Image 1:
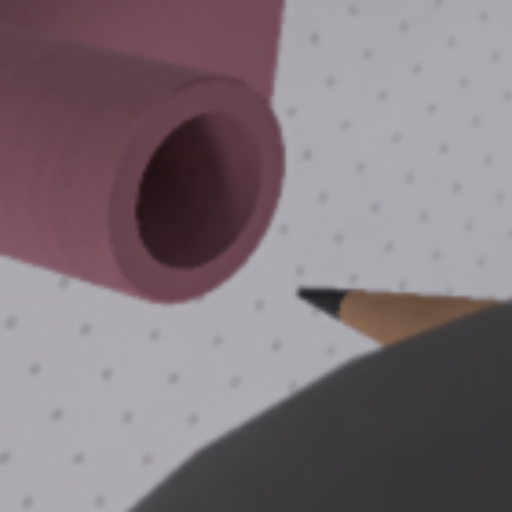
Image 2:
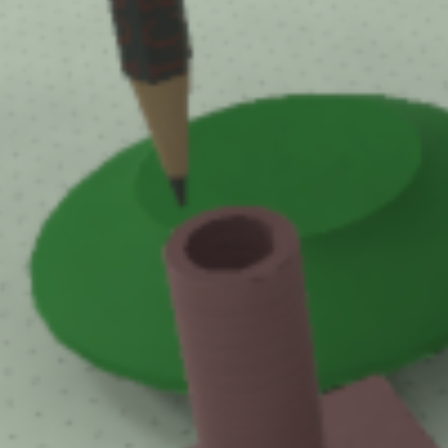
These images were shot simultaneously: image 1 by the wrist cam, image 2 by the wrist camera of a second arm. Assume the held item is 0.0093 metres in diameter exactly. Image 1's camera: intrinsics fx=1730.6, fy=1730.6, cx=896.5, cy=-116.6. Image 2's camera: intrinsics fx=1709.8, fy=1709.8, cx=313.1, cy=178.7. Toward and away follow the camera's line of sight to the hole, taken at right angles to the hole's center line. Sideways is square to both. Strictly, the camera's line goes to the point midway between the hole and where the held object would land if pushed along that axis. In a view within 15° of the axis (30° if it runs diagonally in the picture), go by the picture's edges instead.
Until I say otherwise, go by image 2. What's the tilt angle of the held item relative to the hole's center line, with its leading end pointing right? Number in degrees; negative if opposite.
0
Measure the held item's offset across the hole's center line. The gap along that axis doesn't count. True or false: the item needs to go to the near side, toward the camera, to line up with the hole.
False
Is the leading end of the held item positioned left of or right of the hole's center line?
left
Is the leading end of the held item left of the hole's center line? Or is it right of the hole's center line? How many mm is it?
left, 6 mm
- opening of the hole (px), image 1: (201, 190)
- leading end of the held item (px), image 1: (300, 292)
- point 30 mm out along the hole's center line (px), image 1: (499, 270)
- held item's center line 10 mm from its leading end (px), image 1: (398, 321)
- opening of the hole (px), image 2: (230, 243)
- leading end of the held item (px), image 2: (182, 205)
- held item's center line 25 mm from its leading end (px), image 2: (153, 39)
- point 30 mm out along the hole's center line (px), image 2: (200, 52)
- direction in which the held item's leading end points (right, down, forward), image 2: [0.10, 0.82, 0.56]
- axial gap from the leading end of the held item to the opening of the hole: 10 mm
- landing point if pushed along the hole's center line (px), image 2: (192, 265)
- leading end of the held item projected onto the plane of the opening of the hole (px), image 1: (209, 265)
